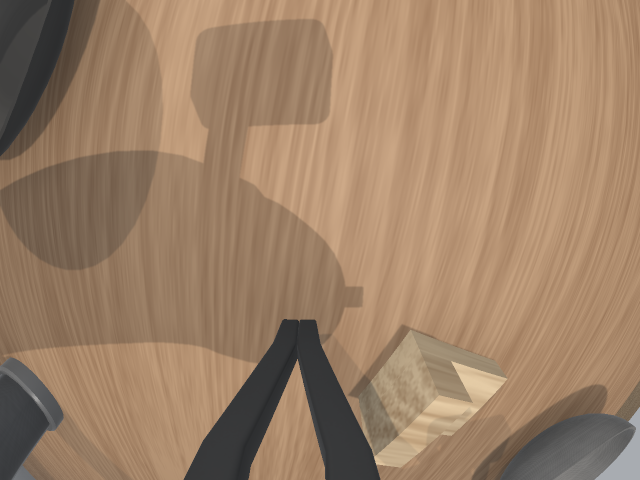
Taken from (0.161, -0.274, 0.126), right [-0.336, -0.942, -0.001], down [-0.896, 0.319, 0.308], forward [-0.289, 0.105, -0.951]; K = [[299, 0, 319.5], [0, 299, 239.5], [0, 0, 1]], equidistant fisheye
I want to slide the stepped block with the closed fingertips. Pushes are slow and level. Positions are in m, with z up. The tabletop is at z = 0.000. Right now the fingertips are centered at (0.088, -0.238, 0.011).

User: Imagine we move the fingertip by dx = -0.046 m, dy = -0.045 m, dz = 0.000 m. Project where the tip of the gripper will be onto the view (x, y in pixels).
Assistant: (411, 369)

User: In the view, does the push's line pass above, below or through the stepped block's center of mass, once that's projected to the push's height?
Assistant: Above it

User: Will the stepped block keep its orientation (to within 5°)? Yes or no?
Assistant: No
